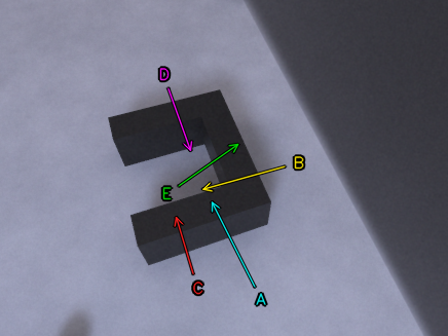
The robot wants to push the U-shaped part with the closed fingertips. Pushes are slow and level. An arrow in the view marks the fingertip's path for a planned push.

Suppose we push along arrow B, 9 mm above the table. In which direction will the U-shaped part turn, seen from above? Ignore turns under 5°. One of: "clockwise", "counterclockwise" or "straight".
clockwise
